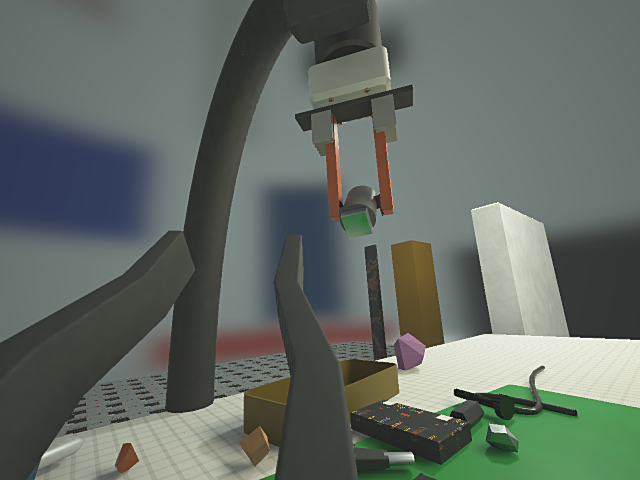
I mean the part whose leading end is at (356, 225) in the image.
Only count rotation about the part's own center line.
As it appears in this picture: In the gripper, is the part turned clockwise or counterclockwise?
Counterclockwise
